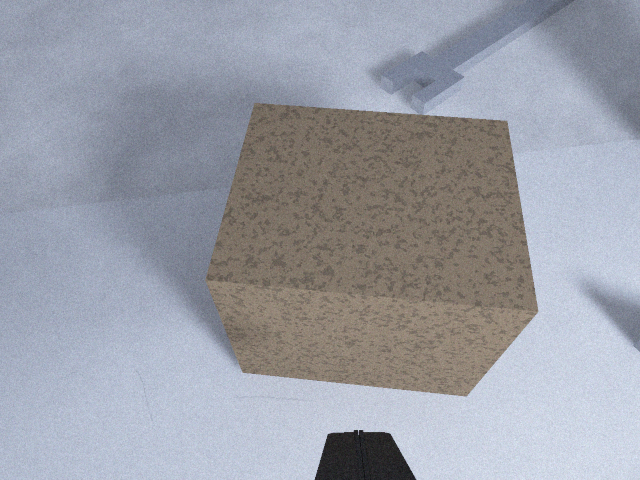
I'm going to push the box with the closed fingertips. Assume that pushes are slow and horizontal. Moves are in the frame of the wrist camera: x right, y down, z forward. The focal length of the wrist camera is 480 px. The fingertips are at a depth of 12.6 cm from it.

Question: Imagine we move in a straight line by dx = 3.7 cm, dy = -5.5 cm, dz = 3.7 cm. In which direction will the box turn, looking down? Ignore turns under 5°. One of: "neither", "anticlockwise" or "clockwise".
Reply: anticlockwise

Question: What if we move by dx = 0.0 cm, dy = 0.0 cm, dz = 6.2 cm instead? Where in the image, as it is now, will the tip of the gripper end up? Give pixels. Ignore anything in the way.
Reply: (345, 375)

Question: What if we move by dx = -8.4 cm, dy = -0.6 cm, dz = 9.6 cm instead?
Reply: (159, 340)
